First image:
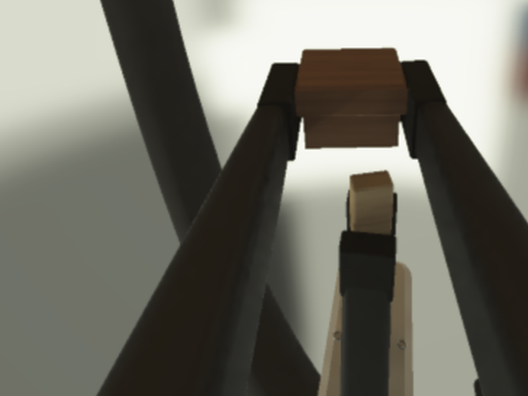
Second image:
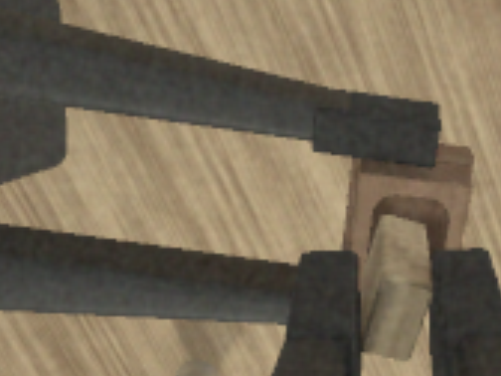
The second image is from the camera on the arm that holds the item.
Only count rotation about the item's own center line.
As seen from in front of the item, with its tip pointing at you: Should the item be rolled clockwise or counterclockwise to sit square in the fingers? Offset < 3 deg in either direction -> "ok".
Clockwise
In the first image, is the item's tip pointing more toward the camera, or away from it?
Toward
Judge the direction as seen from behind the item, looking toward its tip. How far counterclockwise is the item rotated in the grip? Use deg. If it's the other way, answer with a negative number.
-17.3
